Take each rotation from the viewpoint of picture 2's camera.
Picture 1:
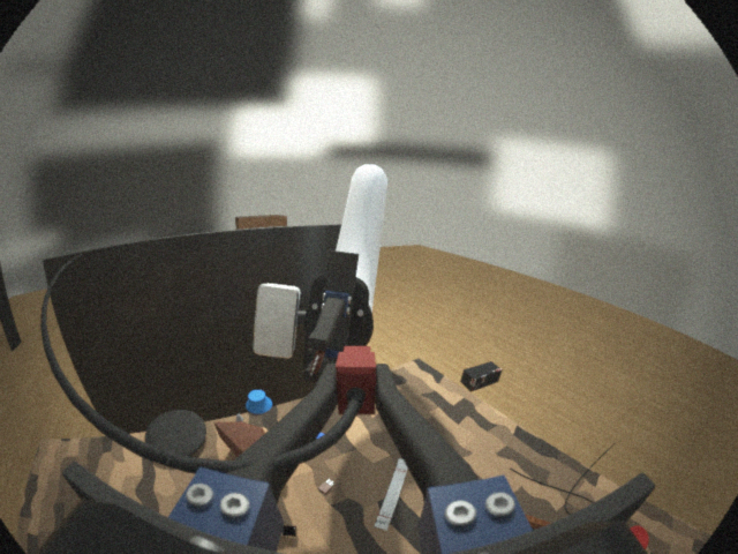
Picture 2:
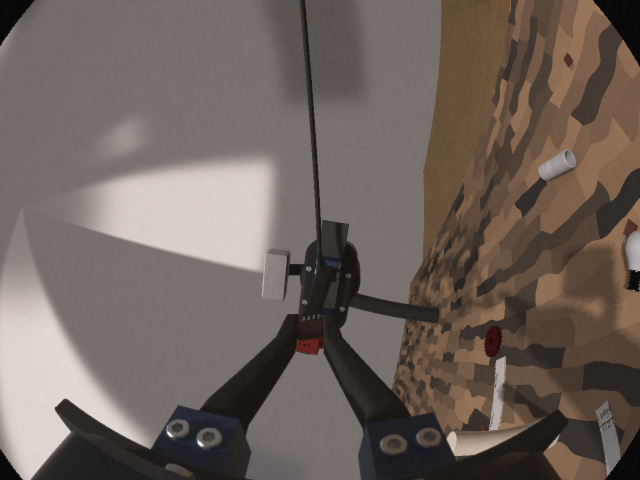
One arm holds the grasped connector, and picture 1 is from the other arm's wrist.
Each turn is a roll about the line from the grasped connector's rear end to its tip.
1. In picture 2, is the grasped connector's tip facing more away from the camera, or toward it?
away

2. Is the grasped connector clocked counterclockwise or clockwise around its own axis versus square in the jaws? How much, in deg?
counterclockwise, 12°

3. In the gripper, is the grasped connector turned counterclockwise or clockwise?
counterclockwise
